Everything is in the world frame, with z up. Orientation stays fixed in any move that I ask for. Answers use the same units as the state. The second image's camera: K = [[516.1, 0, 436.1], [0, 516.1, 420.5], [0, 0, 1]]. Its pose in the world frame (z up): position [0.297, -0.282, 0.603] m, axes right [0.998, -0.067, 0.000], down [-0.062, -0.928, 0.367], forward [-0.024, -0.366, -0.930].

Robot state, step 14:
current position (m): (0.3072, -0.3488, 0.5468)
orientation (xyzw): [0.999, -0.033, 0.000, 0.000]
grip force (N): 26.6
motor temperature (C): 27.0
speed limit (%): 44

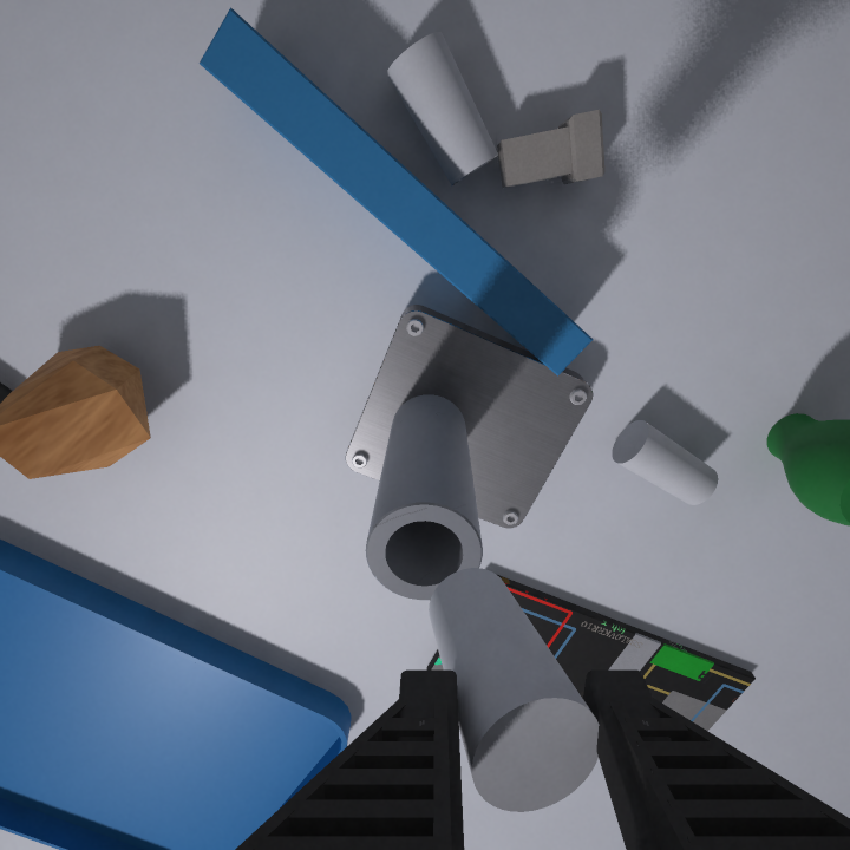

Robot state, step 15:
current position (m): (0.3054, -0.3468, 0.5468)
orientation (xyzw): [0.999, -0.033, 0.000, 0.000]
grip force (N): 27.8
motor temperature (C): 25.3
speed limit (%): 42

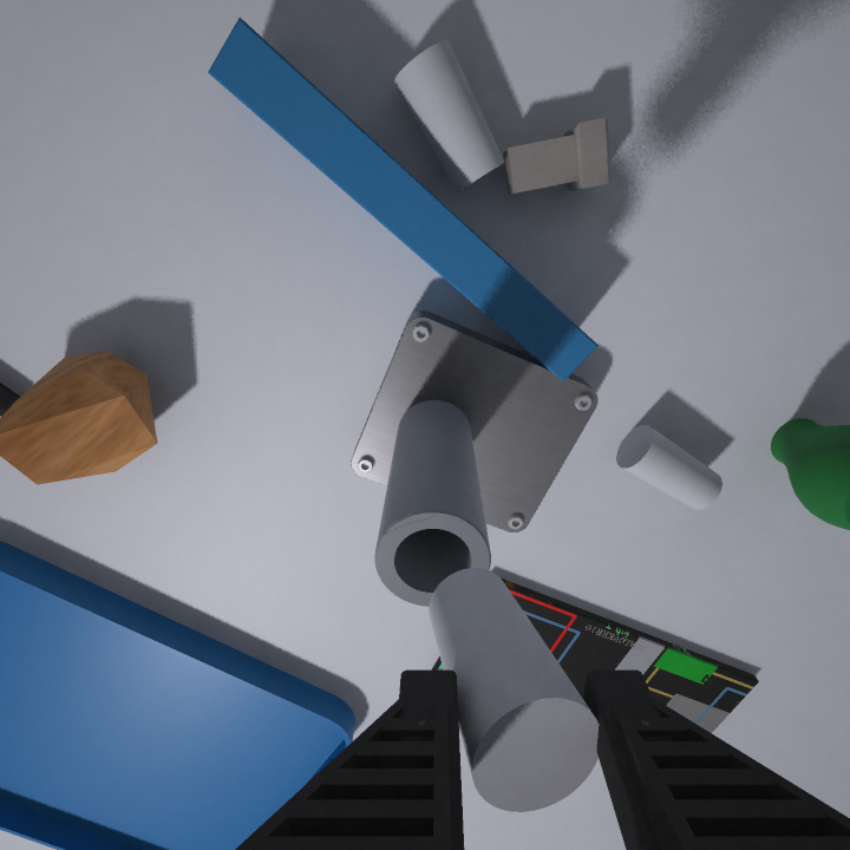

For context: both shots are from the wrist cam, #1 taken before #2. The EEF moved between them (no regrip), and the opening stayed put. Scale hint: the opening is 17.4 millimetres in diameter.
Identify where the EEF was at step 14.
(0.3072, -0.3488, 0.5468)

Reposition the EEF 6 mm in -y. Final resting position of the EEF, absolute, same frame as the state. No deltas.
(0.3054, -0.3528, 0.5468)
